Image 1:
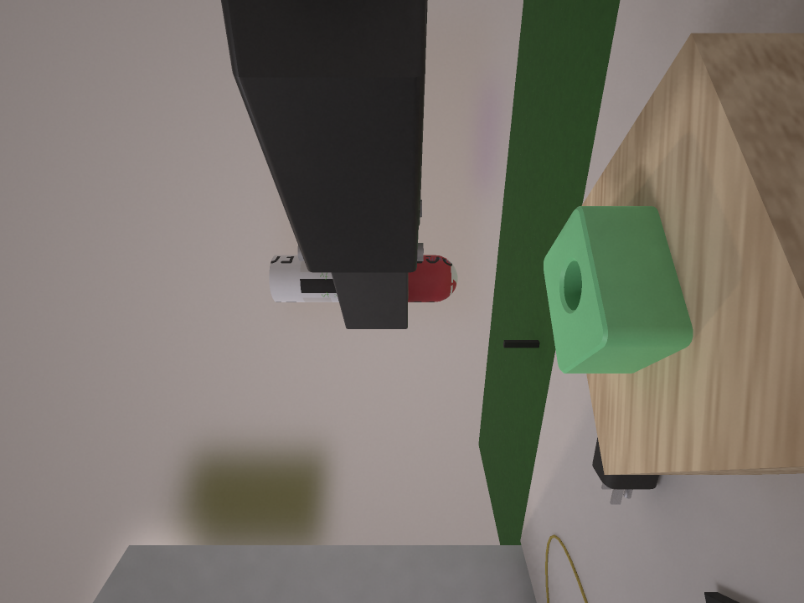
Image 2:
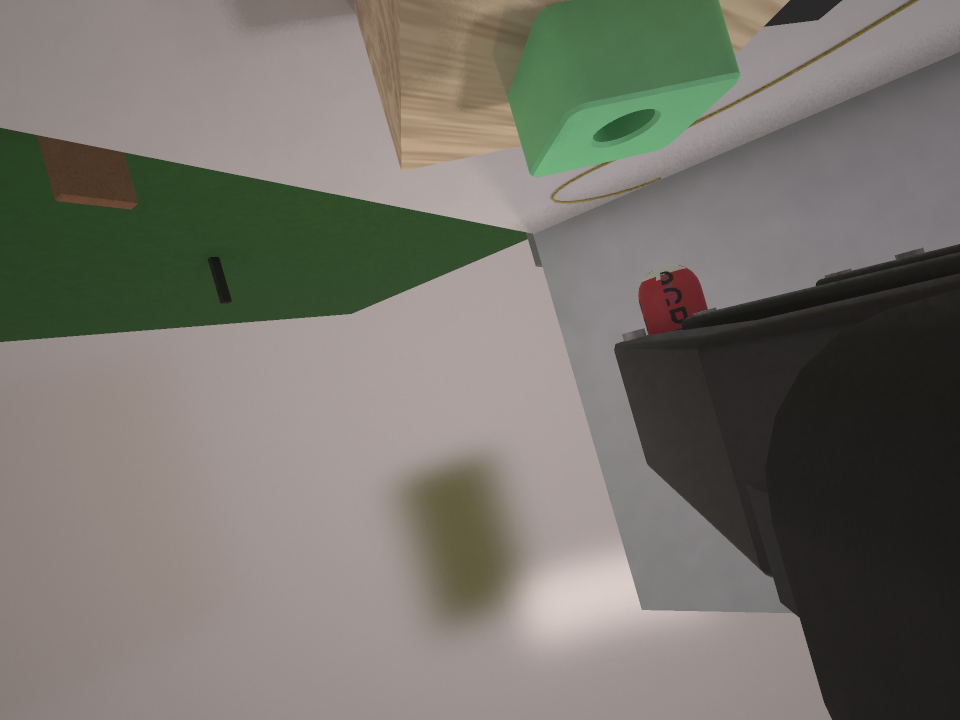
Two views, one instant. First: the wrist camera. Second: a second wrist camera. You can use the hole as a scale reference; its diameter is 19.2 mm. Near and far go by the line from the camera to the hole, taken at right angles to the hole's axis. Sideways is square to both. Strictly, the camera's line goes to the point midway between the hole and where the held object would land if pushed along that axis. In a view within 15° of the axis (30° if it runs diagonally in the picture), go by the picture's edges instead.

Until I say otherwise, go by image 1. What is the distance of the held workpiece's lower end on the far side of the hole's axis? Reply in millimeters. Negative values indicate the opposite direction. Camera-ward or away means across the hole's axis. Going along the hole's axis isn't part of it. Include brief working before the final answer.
Image 1: tip at [457, 278], hole at [569, 285]
Image 2: tip at [661, 266], hole at [624, 129]
Let g be the gap along the axis, d the offset away from image 1's camera, and s the offset downward in image 1
s ≈ -2.6 mm
In image 1 it looks 40.4 mm out along the axis: 0.93 g + 0.37 d = 40.4
In image 2 it looks -0.8 mm across the axis (right is positive): -0.85 d + 0.52 s = -0.8
Solving: g = 43.7 mm, d = -0.6 mm
Final answer: -0.6
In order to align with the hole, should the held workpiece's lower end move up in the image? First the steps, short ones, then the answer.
Tip at [457, 278], hole at [569, 285]
Gap along the axis ≈ 43.7 mm
Pushed straight in, it lands at [570, 278]
Its miss has a component of 6.9 px up in the image
Scale that way ≈ 2.6 px/mm
Offset = 6.9 / 2.6 = 2.7 mm
Final answer: no
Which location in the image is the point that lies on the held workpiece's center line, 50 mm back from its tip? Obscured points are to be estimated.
[327, 278]
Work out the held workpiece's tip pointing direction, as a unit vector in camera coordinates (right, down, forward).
[1.00, 0.00, 0.00]
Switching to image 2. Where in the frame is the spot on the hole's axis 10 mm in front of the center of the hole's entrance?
[633, 160]
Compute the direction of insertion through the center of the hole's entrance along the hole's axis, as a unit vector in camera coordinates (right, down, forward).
[-0.28, -0.96, 0.00]
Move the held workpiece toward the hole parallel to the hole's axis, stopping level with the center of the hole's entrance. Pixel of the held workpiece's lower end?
[621, 127]
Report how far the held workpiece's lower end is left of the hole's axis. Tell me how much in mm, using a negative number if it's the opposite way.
0.8
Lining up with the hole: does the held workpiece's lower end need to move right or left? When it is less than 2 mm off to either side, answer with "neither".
neither
